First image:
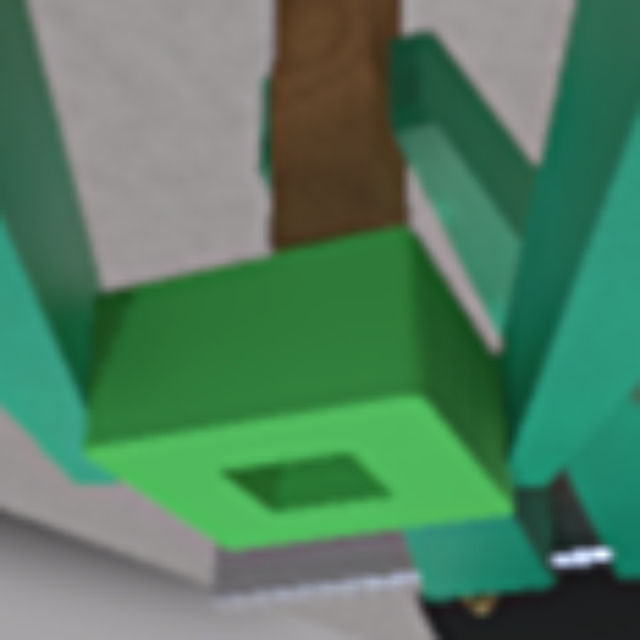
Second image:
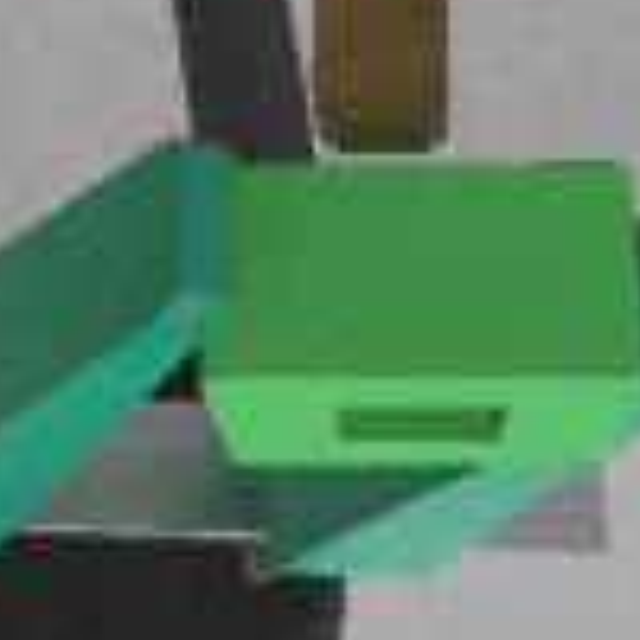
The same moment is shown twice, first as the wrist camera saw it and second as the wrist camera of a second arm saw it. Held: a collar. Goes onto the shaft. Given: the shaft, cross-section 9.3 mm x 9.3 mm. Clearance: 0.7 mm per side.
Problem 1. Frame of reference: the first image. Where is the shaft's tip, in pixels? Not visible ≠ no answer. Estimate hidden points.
(341, 277)
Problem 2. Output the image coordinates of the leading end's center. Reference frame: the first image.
(307, 332)
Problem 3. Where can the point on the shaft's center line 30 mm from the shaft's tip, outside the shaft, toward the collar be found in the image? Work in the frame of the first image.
(344, 625)
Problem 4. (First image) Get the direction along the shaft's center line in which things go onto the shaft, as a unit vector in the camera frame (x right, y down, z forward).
[0.03, -0.91, 0.41]
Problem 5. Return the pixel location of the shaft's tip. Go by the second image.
(382, 137)
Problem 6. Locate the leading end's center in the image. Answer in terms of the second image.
(414, 228)
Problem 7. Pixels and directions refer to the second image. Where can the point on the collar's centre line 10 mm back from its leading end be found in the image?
(418, 376)
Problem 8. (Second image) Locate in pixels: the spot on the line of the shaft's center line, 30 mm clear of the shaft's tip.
(388, 609)
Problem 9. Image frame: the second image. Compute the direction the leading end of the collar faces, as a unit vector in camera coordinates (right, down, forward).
[0.00, -0.87, 0.49]
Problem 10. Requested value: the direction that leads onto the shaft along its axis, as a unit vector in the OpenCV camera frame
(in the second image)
[0.00, -0.89, 0.46]
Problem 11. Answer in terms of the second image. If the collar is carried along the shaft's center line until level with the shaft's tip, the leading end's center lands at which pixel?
(413, 147)
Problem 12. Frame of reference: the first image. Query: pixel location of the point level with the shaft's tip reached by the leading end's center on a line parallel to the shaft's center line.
(308, 270)
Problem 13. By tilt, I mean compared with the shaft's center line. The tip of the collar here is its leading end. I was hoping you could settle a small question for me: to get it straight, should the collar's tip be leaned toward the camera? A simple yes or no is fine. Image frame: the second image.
Yes
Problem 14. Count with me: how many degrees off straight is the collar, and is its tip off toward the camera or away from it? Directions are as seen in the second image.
2.1 degrees, away from the camera.
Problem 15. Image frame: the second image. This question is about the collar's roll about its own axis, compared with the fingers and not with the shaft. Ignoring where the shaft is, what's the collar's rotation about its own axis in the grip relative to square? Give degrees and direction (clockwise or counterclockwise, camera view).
21.1° counterclockwise
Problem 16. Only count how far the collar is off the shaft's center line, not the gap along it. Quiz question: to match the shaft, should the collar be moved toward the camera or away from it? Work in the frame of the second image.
Toward it
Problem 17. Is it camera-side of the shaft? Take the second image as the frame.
No.
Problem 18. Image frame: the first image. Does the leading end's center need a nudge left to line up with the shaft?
no
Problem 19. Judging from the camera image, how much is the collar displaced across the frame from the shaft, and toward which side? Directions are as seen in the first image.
2.8 mm toward the left
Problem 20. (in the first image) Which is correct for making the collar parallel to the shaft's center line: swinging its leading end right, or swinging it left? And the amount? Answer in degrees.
right, 0.6°
